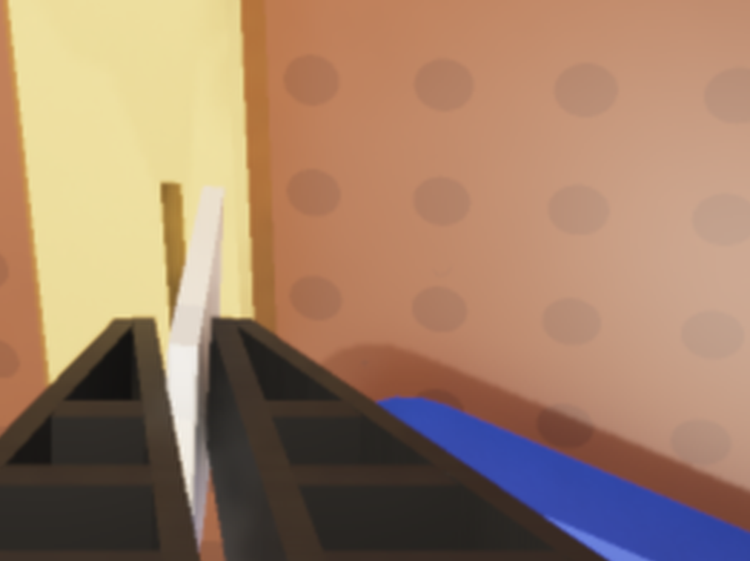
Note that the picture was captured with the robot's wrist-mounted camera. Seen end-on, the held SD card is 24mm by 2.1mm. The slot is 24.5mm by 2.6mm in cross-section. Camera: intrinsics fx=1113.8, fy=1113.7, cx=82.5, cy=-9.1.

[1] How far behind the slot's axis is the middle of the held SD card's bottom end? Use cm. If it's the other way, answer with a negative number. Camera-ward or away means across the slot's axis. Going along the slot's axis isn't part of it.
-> -0.99
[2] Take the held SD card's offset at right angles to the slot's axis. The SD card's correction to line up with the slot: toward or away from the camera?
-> Away
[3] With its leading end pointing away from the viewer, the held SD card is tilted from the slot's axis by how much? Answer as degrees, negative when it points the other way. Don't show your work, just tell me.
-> 9
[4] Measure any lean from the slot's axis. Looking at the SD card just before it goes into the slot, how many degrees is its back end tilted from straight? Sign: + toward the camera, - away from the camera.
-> +9°
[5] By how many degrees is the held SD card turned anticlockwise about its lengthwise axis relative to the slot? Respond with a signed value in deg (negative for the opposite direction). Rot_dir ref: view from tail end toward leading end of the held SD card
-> -3
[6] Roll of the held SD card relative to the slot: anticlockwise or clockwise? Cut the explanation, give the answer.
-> Clockwise
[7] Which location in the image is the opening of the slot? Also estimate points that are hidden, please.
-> [176, 275]
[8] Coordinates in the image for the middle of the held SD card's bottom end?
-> [210, 298]
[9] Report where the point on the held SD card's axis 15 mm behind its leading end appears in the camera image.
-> [197, 375]
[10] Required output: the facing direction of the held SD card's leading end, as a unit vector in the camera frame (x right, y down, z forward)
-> [0.18, -0.19, 0.96]
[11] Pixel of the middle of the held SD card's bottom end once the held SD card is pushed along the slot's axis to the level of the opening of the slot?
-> [235, 220]
